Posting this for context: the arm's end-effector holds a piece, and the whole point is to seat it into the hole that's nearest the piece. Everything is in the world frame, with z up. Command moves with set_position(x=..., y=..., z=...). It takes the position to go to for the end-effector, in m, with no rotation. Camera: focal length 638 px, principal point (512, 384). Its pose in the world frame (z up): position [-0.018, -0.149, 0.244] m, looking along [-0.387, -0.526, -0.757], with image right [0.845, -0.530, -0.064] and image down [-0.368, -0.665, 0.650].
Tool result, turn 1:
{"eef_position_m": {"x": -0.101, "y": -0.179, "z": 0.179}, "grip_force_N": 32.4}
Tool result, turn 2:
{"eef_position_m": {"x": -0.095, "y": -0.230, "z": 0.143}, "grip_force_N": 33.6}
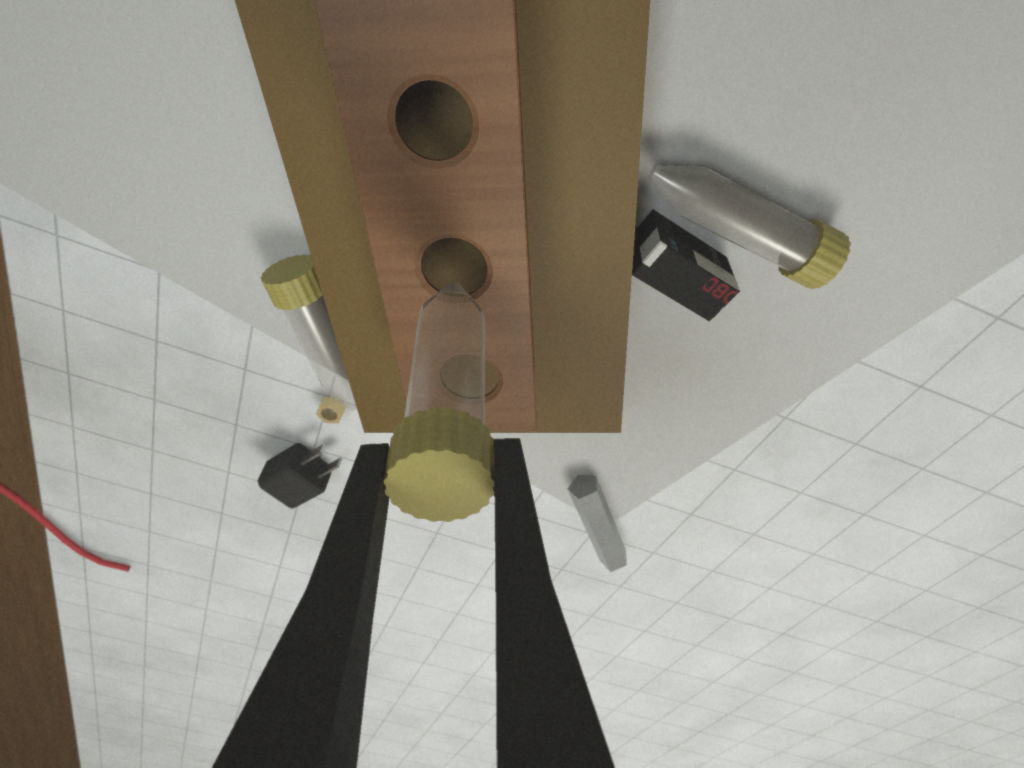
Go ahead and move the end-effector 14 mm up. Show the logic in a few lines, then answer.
Now at {"x": -0.095, "y": -0.230, "z": 0.143}
Move by {"x": 0.000, "y": 0.000, "z": 0.014}
x: -0.095 + 0.000 = -0.095
y: -0.230 + 0.000 = -0.230
z: 0.143 + 0.014 = 0.157
=> set_position(x=-0.095, y=-0.230, z=0.157)
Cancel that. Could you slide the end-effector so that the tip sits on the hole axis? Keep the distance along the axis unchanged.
set_position(x=-0.094, y=-0.227, z=0.143)
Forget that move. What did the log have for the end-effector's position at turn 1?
{"x": -0.101, "y": -0.179, "z": 0.179}
